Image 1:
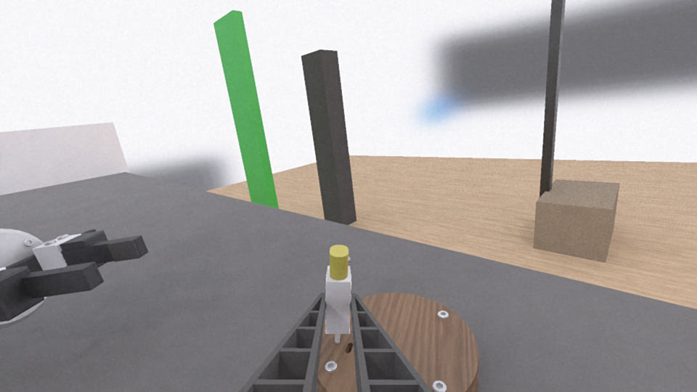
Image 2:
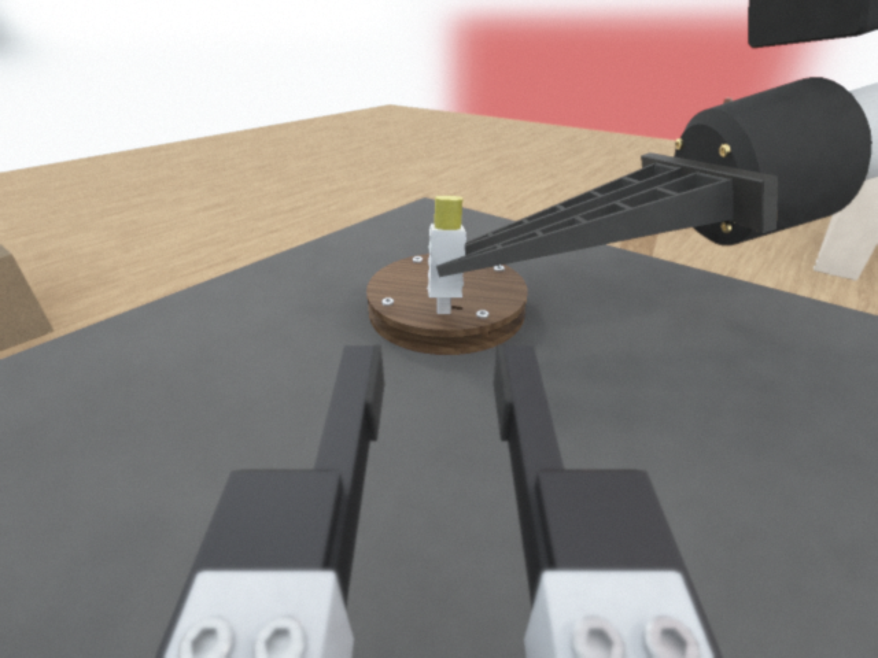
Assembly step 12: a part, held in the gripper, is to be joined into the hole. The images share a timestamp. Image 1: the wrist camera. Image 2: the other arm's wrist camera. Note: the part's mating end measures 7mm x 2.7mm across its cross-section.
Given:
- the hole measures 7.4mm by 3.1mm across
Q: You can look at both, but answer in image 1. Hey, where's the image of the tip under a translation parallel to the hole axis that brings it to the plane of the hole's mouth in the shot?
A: [337, 340]

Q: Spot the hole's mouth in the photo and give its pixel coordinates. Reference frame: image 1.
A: [349, 347]

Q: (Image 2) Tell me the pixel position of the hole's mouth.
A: [455, 307]

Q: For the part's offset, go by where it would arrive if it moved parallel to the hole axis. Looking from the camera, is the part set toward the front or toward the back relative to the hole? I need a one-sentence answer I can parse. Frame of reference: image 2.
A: It is set toward the front.

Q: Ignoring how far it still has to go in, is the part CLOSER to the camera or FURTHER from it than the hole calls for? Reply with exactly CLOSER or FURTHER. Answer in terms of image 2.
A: CLOSER

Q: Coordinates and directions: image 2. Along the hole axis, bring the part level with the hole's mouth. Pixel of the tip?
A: [443, 314]

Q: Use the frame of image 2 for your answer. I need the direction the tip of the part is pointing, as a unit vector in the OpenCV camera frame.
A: [-0.04, 0.90, 0.43]

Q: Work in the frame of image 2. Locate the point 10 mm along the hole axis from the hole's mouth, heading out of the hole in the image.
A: [456, 290]

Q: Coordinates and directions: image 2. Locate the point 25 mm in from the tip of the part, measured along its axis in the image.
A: [446, 263]

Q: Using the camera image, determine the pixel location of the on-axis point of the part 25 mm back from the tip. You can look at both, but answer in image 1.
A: [338, 301]

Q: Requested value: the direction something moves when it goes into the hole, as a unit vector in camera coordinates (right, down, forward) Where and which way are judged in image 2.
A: [0.01, 0.83, 0.55]

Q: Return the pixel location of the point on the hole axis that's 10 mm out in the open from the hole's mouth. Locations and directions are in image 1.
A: [347, 332]

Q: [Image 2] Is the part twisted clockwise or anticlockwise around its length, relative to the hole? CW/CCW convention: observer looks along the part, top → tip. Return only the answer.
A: Anticlockwise

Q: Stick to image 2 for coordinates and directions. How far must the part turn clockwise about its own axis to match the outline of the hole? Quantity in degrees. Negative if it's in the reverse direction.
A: +20

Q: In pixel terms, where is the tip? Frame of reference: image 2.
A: [443, 313]

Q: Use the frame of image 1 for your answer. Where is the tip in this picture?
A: [337, 338]

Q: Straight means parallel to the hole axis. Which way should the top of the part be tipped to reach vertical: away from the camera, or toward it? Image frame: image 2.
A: toward

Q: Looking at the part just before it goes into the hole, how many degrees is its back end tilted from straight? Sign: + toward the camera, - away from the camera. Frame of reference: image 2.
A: -8°

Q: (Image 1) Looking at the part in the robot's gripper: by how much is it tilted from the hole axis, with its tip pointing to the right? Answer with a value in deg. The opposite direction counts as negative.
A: -8

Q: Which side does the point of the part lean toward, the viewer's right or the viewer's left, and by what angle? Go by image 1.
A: The viewer's left, 8°
